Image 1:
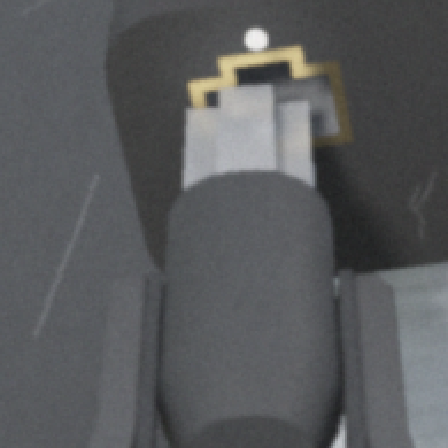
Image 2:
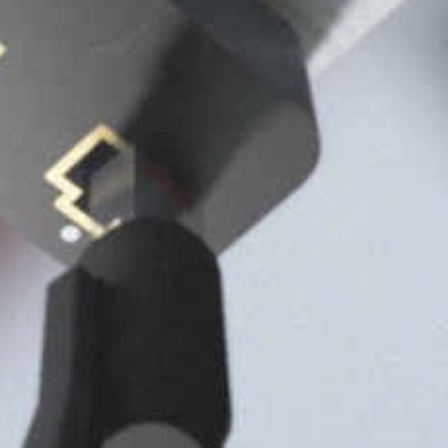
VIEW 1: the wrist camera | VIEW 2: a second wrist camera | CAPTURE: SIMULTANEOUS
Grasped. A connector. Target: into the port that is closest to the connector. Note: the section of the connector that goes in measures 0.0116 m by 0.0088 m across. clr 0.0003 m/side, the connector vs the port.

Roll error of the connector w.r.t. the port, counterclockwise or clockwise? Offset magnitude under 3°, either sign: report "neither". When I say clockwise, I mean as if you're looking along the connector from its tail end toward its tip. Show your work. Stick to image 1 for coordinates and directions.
Across its tip, its midline runs from (190, 136) to (310, 128)
Matched to the port, that would run from (191, 140) to (309, 123)
So it's rolled about 5° clockwise
So: Clockwise

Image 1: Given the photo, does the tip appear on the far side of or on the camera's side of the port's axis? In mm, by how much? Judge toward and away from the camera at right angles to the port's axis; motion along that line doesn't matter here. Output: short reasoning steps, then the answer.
Image 1: tip at (250, 132), port at (271, 112)
Image 2: tip at (147, 189), port at (120, 186)
Let g be the gap along the axis, d the offset away from image 1's camera, and s the offset to the right in image 1
s ≈ -2.1 mm
In image 1 it looks 1.9 mm out along the axis: 0.58 g + 0.81 d + 0.01 s = 1.9
In image 2 it looks 0.3 mm out along the axis: 0.58 g - 0.51 d - 0.64 s = 0.3
Solving: g = 0.2 mm, d = 2.2 mm
So: 2.2 mm to the far side

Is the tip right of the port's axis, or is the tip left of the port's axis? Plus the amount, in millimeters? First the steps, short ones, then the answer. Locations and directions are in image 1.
Tip at (250, 132), port at (271, 112)
Gap along the axis ≈ 0.1 mm
Pushed straight in, it lands at (250, 131)
Its miss has a component of 21.2 px left
Scale that way ≈ 10.35 px/mm
Offset = 21.2 / 10.35 = 2.0 mm
So: 2.0 mm left

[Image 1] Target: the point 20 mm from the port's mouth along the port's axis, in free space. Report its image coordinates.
(273, 247)

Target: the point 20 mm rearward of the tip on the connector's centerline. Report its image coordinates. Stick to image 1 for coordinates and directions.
(250, 269)

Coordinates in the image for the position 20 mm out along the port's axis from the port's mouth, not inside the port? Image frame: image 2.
(119, 301)

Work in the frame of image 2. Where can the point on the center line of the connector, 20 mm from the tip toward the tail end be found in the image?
(148, 304)

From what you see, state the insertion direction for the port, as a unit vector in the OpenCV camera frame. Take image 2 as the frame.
[0.00, -0.43, 0.90]

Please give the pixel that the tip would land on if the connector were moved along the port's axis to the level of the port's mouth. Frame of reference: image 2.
(147, 188)

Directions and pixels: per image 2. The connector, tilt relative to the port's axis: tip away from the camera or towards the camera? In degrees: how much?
0°

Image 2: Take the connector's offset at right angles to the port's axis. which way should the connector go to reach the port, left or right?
left
